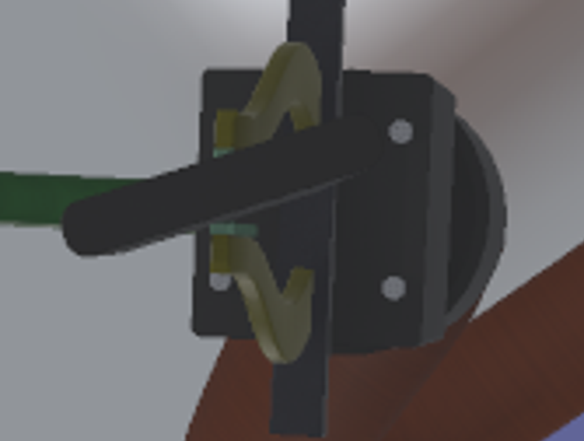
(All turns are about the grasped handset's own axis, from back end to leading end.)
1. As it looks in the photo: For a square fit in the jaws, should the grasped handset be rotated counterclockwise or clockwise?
clockwise
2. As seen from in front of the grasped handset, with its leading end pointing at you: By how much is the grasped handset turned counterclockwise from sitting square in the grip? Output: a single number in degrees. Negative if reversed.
20
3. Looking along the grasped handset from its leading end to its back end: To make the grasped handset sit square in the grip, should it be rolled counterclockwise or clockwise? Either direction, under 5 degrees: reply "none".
clockwise
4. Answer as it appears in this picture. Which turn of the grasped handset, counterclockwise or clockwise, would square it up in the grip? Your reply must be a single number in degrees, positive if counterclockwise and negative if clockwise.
-20
